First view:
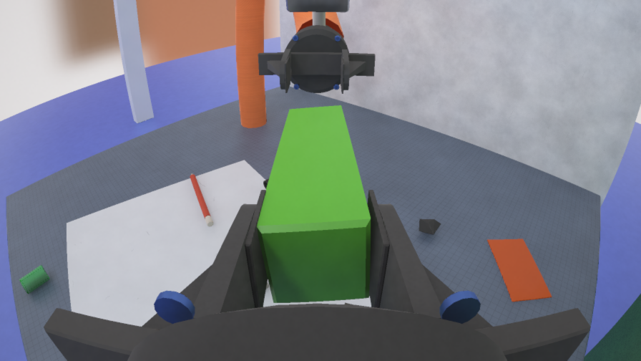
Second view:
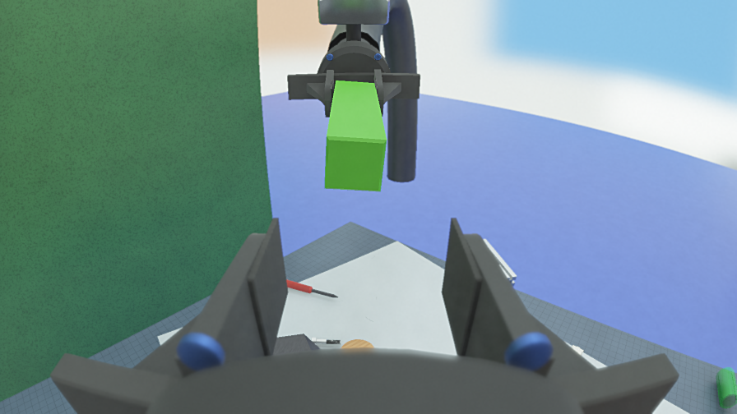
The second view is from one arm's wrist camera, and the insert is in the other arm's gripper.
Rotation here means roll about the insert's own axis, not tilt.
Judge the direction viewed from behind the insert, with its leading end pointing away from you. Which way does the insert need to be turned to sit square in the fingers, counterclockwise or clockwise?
Clockwise
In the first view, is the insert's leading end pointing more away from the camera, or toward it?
Away
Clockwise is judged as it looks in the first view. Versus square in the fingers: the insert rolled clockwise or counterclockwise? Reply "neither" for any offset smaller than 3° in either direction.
Counterclockwise
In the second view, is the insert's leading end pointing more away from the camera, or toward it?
Toward
